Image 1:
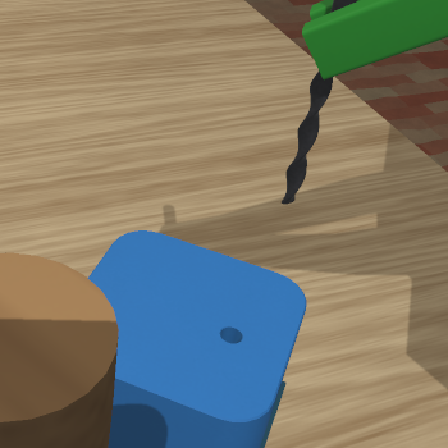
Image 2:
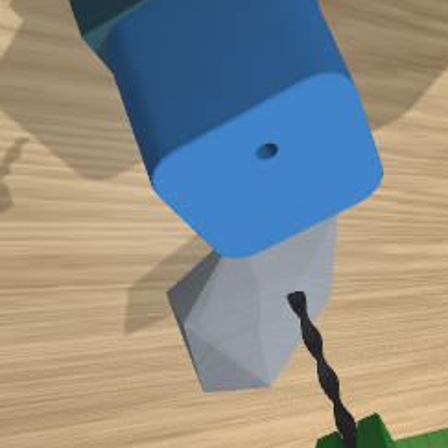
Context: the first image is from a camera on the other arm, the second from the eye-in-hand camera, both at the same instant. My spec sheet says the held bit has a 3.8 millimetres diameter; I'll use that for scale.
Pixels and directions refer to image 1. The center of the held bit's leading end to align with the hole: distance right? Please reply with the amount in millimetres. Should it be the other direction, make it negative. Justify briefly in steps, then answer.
Leading end at (288, 200), hole at (231, 334)
Gap along the axis ≈ 35.3 mm
Pushed straight in, it lands at (253, 325)
Its miss has a component of 18.8 px right
Scale that way ≈ 4.56 px/mm
Offset = 18.8 / 4.56 = 4.1 mm
Answer: -4.1

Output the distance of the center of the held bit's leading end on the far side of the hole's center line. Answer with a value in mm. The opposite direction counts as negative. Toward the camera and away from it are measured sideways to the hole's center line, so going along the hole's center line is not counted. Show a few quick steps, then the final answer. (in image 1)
Image 1: leading end at (288, 200), hole at (231, 334)
Image 2: leading end at (295, 293), hole at (267, 152)
Let g be the gap along the axis, d the offset away from image 1's camera, and s the offset to the right in image 1
s ≈ 4.1 mm
In image 1 it looks 28.3 mm out along the axis: 0.71 g + 0.71 d - 0.01 s = 28.3
In image 2 it looks -5.5 mm across the axis (right is positive): -0.98 d - 0.22 s = -5.5
Solving: g = 35.2 mm, d = 4.7 mm
Answer: 4.7

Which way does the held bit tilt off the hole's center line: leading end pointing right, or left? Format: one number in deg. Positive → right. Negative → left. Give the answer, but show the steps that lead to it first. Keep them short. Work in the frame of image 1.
Leading end at (288, 200)
30 mm back along its center line: (327, 62)
If it were straight, that would be at (326, 62)
The difference has a component of 1.3 px right
At about 5.89 px/mm, that's 1.3 / 5.89 = 0.2 mm
Its tail end leans asin(0.2 / 30) = 0° that way
Answer: 0
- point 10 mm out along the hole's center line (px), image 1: (239, 302)
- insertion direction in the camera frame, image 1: [-0.09, 0.78, 0.62]
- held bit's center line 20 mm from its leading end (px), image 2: (329, 381)
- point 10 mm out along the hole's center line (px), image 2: (282, 189)
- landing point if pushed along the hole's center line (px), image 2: (240, 153)
